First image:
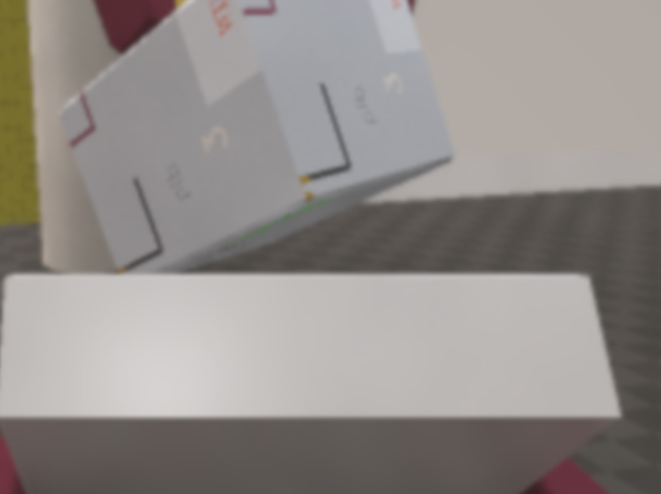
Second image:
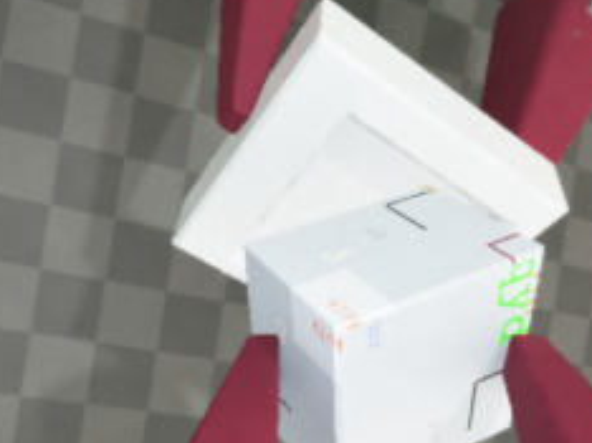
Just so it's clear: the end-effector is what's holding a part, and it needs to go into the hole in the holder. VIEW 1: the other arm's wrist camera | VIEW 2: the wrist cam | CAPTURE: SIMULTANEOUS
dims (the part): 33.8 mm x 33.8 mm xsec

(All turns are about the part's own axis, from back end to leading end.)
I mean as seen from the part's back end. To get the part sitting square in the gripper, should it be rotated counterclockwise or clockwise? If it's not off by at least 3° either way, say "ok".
Clockwise
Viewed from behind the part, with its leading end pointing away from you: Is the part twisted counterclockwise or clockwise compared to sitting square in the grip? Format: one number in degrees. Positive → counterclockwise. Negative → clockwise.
4
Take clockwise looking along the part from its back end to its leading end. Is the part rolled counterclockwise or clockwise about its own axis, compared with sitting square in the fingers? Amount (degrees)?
Counterclockwise, 4°
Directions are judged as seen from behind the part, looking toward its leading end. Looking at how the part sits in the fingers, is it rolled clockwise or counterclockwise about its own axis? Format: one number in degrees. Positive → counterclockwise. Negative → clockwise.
4
